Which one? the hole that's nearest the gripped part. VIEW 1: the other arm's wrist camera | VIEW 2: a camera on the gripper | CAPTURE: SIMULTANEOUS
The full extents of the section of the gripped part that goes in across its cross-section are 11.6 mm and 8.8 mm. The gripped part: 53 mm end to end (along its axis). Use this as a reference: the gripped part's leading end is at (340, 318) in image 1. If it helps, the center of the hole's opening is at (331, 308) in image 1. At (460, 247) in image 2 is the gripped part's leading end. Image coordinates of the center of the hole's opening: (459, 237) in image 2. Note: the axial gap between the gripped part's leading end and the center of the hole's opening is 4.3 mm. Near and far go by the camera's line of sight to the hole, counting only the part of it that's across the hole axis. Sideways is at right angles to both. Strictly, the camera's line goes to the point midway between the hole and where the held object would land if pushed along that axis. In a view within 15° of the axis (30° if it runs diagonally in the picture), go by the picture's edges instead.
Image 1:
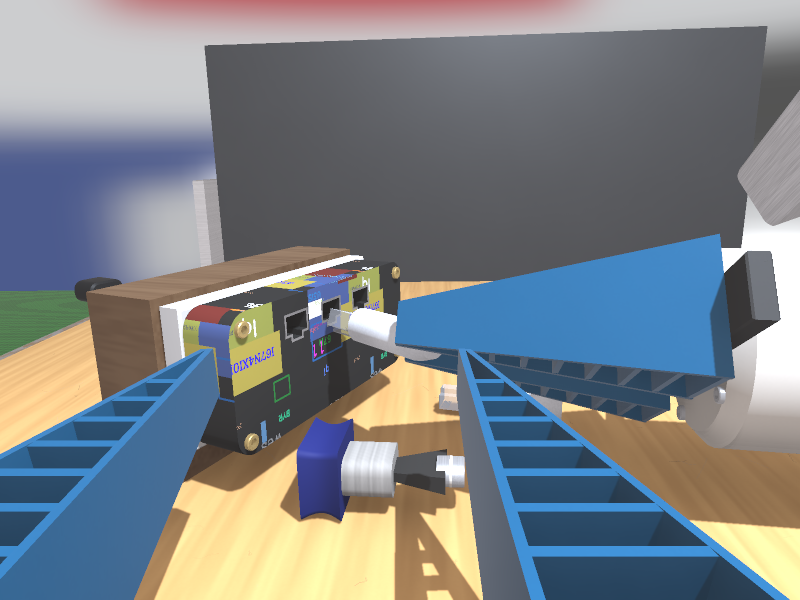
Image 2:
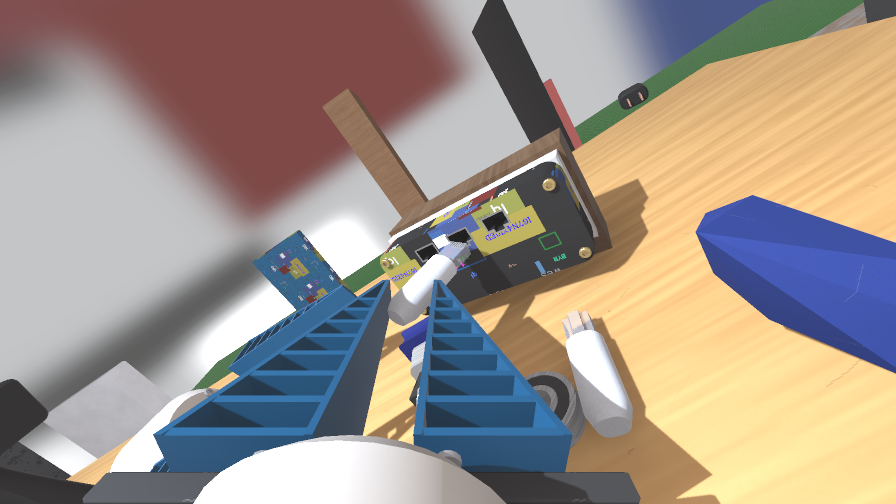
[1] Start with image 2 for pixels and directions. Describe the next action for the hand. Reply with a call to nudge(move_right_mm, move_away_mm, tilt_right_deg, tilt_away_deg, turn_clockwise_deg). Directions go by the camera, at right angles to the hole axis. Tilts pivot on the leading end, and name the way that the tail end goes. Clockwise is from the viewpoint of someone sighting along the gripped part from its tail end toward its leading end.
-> nudge(-2.8, -2.1, 13, -18, -19)
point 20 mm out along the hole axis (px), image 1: (374, 313)
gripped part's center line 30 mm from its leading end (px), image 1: (388, 332)
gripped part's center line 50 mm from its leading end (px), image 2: (400, 312)
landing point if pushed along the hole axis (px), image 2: (462, 243)
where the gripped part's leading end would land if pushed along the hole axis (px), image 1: (331, 317)
